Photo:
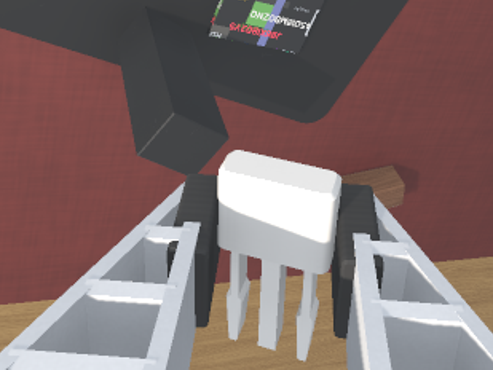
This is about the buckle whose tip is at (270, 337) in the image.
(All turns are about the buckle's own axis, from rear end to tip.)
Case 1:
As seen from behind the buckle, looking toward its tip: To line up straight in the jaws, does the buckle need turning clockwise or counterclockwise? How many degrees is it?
counterclockwise, 13.9 degrees
